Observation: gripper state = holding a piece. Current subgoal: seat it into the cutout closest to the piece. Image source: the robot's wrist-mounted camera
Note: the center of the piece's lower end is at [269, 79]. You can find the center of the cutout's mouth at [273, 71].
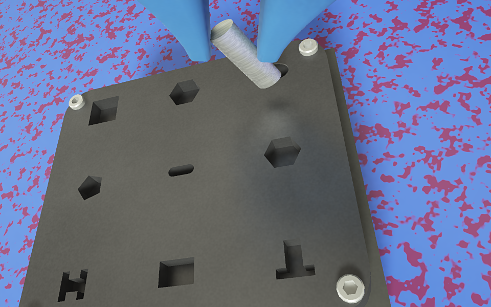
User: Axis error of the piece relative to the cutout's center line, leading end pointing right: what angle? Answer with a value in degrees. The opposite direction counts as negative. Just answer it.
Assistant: +19.0
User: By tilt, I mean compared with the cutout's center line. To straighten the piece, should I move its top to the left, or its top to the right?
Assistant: Top to the right
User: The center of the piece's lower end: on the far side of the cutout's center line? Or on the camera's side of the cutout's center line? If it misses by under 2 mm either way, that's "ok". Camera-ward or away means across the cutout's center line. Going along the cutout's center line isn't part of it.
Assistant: camera's side
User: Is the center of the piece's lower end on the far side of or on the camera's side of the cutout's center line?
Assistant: camera's side
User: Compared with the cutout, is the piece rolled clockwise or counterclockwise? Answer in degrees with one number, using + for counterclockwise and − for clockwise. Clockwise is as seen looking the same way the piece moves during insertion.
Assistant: 0.0
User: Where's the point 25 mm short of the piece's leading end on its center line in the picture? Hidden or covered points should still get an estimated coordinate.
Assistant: [219, 29]
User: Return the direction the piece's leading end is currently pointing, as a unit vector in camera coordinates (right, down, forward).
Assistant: [0.58, 0.41, 0.70]
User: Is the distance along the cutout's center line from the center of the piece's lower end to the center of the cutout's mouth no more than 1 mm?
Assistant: no
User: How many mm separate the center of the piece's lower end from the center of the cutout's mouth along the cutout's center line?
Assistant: 7.2 mm
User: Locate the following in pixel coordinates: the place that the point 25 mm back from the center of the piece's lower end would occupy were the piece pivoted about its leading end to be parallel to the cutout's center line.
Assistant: [247, 18]
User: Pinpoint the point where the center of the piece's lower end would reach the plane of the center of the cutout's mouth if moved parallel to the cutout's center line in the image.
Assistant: [274, 93]
